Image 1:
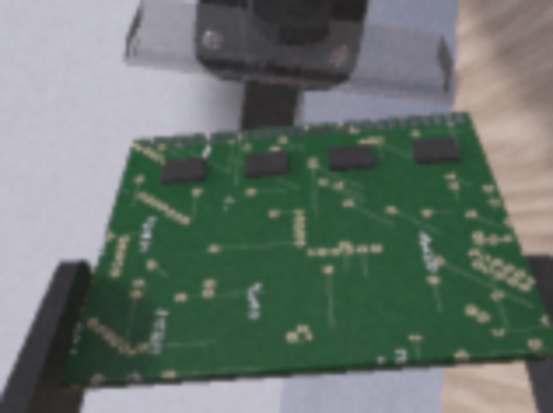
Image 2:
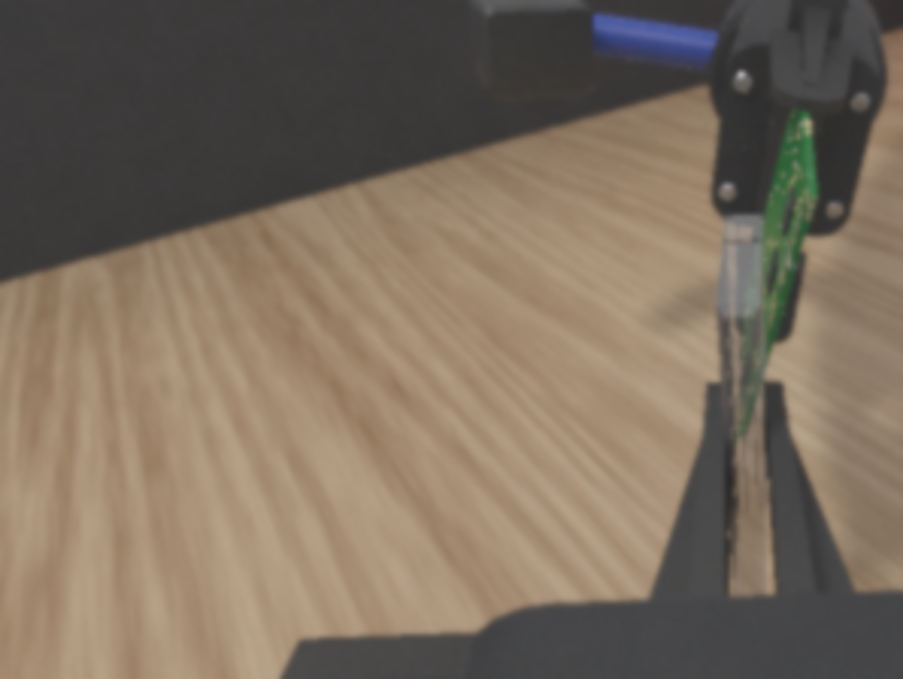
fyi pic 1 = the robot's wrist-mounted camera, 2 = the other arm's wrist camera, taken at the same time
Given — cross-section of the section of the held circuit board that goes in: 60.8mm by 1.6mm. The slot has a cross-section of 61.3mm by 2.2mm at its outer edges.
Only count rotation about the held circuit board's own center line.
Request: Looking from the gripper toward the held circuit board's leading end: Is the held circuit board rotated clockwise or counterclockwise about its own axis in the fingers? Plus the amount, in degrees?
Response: Counterclockwise, 3.9°
